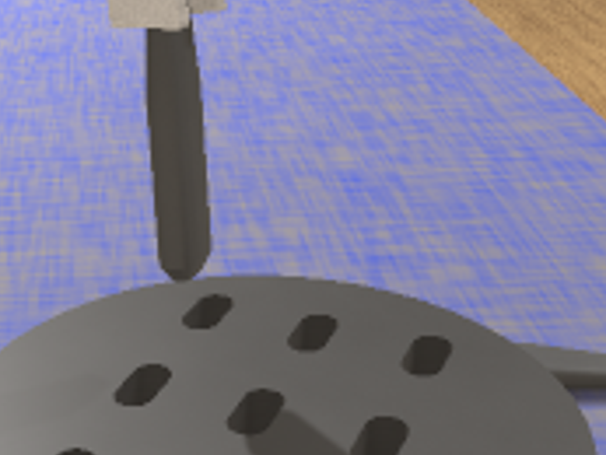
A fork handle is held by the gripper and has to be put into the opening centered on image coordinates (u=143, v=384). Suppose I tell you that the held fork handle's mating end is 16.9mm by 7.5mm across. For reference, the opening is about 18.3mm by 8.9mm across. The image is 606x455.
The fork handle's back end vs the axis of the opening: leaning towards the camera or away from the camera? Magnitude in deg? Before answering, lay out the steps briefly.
If it were straight, the fork handle would be seen about 63° from end-on
It's seen about 69° from end-on
Its back end leans 69 - 63 = 6° away from the camera, so its bottom points towards the camera
Answer: Away, 6°
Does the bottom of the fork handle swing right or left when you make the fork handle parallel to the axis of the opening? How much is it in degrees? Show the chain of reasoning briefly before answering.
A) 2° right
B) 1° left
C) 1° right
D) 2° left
Bottom at (187, 273)
30 mm back along its center line: (177, 141)
If it were straight, that would be at (183, 145)
The difference has a component of 5.8 px left
At about 4.8 px/mm, that's 5.8 / 4.8 = 1.2 mm
Its back end leans asin(1.2 / 30) = 2° that way, so its bottom points right
Answer: D
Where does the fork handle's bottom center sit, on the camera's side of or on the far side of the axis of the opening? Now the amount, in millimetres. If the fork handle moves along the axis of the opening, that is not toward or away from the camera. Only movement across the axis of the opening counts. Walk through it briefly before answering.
Bottom at (187, 273), opening at (143, 384)
Gap along the axis ≈ 22.3 mm
Pushed straight in, it lands at (189, 361)
Its miss has a component of 22.0 px away from the camera
Scale that way ≈ 2.37 px/mm
Offset = 22.0 / 2.37 = 9.3 mm
Answer: Far side, 9.3 mm
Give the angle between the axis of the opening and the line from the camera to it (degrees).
58°
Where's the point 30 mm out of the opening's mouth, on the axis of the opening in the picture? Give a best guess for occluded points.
(137, 263)
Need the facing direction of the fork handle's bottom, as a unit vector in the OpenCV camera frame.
[0.10, 0.94, 0.32]
